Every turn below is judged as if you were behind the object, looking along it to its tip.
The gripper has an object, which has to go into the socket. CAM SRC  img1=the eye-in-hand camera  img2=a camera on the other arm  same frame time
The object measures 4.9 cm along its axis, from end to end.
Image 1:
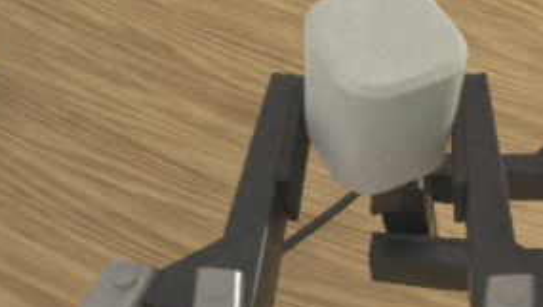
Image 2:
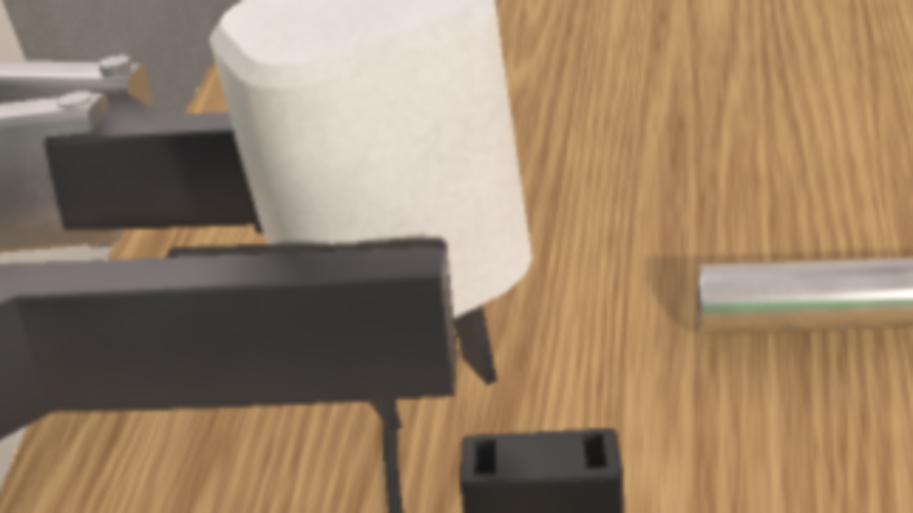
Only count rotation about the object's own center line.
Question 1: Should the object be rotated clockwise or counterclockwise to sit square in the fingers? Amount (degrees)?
clockwise, 30°
